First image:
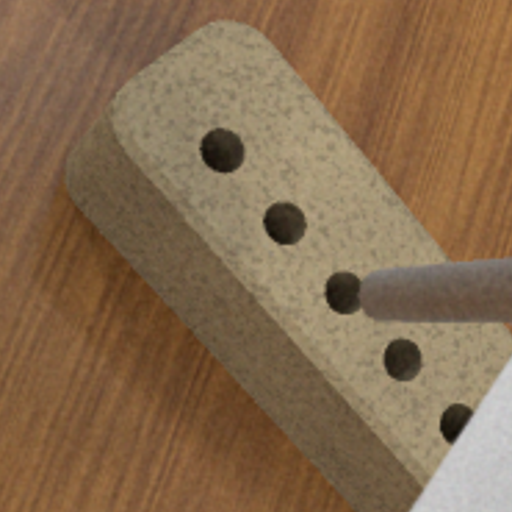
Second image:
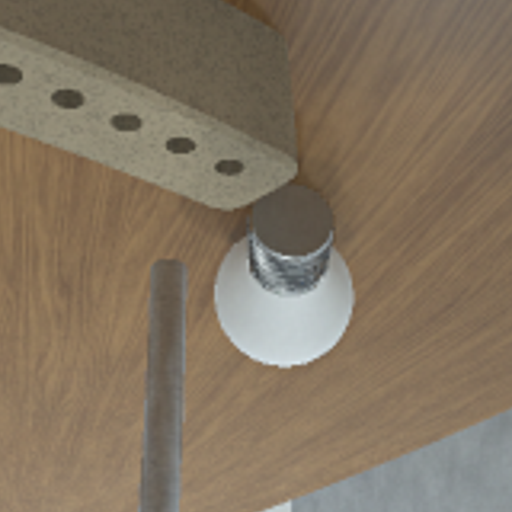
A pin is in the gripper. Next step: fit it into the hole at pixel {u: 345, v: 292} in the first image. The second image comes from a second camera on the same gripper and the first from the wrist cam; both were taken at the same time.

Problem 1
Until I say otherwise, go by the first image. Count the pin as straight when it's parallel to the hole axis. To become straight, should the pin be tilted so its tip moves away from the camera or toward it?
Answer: It should be tilted so its tip moves toward the camera.

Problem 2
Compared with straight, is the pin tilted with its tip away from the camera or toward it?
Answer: It's tilted with its tip away from the camera.

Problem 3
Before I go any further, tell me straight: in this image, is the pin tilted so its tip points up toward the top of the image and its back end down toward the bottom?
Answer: Yes

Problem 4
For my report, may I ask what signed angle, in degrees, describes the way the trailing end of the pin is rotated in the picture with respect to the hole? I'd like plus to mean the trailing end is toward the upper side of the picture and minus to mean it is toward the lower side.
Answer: -6°

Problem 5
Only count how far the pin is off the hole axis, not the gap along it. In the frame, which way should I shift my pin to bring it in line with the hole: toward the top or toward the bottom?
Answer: top

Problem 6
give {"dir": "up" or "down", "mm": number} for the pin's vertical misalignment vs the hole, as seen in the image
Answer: {"dir": "down", "mm": 2.0}

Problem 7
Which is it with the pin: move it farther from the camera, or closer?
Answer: Move it farther from the camera, 11.7 mm.

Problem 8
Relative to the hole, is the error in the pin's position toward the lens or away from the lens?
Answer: Toward the lens

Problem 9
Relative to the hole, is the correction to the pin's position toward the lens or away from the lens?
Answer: Away from the lens
